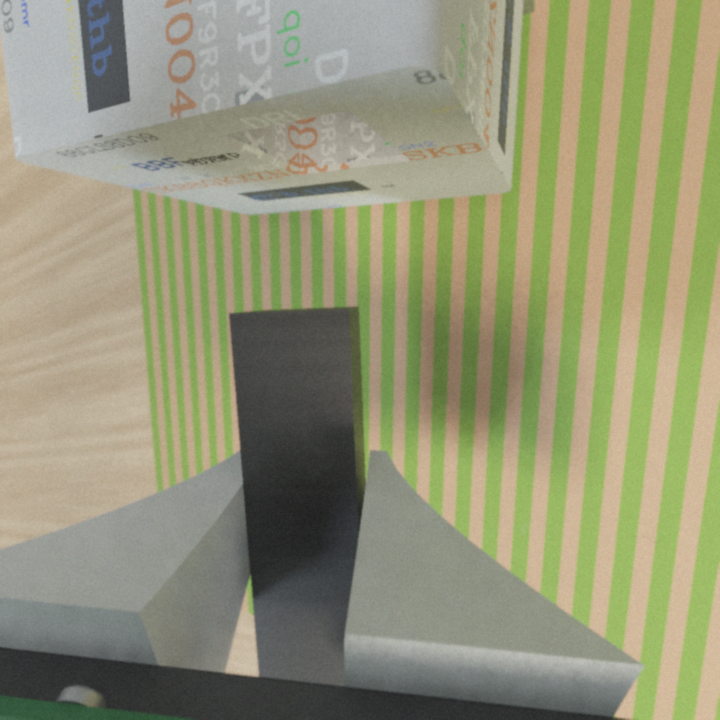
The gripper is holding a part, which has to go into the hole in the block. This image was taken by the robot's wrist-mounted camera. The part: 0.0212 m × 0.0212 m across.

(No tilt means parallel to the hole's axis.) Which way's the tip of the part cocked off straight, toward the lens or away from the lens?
Away
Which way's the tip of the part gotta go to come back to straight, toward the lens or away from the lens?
Toward
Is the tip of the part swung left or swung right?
It's swung left.
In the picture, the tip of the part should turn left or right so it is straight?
right
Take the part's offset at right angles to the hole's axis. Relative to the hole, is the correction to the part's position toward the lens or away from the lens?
Toward the lens
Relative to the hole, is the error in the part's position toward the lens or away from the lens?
Away from the lens
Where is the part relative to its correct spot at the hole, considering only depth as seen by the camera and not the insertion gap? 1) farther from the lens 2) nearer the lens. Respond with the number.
1
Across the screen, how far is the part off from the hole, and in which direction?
3.6 mm to the left
